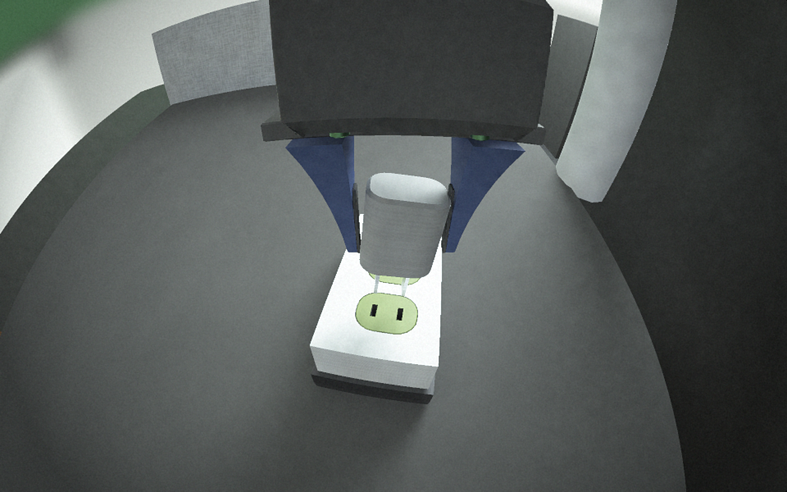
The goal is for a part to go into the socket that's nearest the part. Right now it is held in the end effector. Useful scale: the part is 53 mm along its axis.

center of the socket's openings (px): [386, 312]
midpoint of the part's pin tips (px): [389, 290]
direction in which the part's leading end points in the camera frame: [-0.13, 0.77, 0.63]

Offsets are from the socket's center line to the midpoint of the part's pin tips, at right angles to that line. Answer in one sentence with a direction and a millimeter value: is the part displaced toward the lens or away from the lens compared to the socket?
It is displaced 3.7 mm away from the lens.

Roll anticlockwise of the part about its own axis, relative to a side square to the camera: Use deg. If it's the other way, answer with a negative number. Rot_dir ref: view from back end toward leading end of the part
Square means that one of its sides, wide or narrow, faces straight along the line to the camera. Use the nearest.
9

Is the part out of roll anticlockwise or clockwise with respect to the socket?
anticlockwise

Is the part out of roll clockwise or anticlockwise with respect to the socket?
anticlockwise
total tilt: 4°
